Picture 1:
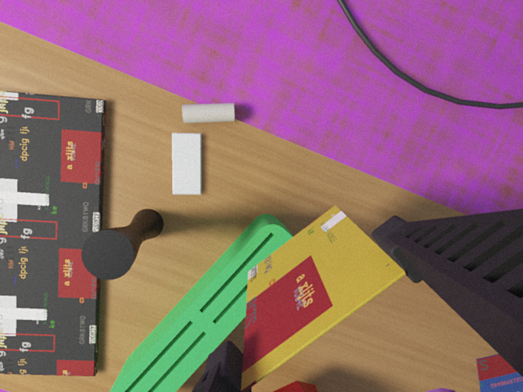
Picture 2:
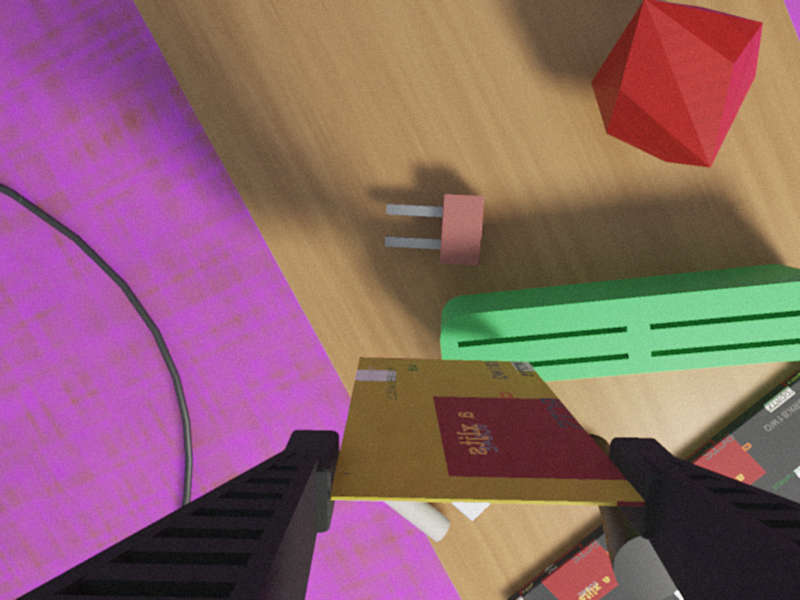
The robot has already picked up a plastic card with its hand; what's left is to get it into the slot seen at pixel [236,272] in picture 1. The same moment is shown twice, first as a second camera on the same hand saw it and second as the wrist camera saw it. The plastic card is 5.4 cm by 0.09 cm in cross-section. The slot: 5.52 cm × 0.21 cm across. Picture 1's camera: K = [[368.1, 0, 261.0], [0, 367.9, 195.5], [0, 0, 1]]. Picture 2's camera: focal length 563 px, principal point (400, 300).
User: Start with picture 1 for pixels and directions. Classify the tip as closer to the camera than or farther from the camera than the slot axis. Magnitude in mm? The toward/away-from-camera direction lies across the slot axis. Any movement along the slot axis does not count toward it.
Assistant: 10.9 mm closer
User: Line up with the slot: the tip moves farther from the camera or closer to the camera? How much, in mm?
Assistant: 10.9 mm farther
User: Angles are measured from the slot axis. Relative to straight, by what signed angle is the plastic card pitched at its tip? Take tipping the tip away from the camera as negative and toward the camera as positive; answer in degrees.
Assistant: +3°
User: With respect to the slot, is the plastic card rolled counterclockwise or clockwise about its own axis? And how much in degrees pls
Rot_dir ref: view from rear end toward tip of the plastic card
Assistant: 8° clockwise
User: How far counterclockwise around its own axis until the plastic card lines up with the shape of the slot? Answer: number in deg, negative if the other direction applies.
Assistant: +8
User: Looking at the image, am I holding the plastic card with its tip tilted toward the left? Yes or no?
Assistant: No
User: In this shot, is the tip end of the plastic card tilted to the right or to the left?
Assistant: It's tilted to the right.
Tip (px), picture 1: (291, 239)
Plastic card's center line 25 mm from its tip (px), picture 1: (296, 256)
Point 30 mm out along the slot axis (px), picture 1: (237, 294)
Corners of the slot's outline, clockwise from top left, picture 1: (270, 232), (273, 235), (202, 312), (199, 310)
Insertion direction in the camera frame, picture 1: [-0.08, -0.10, 0.99]
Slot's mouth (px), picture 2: (543, 363)
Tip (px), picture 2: (443, 360)
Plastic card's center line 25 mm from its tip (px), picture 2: (451, 385)
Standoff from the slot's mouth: 9.2 mm
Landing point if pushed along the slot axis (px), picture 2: (444, 352)
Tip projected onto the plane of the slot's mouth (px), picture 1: (288, 235)
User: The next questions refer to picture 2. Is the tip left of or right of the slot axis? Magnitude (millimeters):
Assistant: 30.8 mm left
